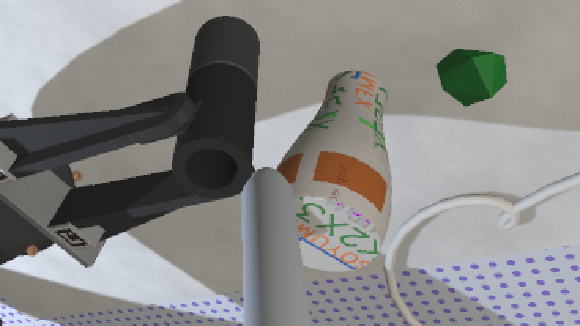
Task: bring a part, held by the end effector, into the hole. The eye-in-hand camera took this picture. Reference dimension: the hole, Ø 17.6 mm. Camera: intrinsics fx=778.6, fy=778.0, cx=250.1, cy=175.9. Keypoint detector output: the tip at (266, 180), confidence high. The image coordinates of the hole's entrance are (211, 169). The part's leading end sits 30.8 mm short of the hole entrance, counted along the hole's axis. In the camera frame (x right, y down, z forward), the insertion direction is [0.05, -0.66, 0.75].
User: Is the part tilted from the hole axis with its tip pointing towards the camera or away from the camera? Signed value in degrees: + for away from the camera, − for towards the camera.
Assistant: 13
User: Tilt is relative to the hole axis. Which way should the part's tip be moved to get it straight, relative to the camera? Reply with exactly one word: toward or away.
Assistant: toward
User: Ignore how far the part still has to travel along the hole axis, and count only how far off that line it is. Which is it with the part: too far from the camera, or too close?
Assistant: Too close to the camera, 24.4 mm.
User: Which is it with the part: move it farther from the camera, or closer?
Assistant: Move it farther from the camera, 24.4 mm.
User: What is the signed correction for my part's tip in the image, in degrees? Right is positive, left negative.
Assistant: 3°
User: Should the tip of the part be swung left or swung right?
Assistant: It should be swung right.
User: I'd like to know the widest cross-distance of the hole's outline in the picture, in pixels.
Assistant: 53
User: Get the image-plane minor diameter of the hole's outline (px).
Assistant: 40
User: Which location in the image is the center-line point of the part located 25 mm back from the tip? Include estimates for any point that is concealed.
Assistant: (269, 228)
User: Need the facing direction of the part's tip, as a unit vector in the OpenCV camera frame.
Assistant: [-0.02, -0.48, 0.88]
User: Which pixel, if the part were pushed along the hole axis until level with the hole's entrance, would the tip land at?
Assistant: (269, 114)
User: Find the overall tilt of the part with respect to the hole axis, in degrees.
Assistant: 13
